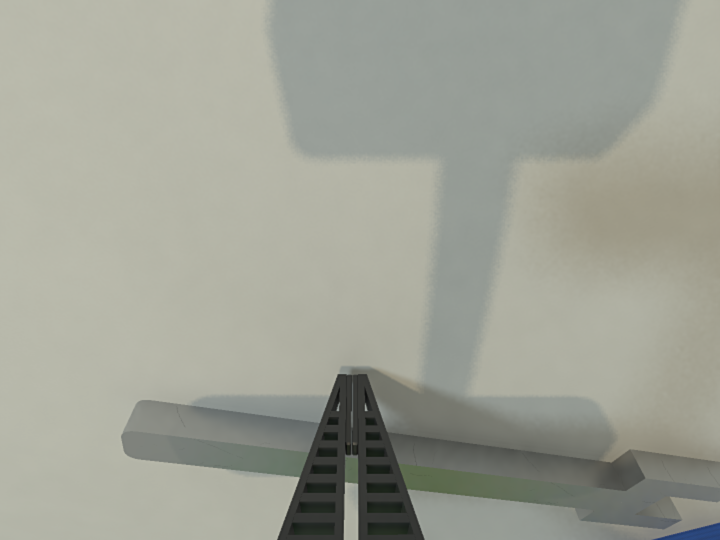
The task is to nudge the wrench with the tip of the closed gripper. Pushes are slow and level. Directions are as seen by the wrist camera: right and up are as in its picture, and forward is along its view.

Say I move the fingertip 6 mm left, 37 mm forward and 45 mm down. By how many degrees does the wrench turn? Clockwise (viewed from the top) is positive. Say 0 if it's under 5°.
-12

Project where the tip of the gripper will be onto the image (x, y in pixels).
[340, 465]

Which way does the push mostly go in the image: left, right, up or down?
down

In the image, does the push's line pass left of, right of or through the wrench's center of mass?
Left of it
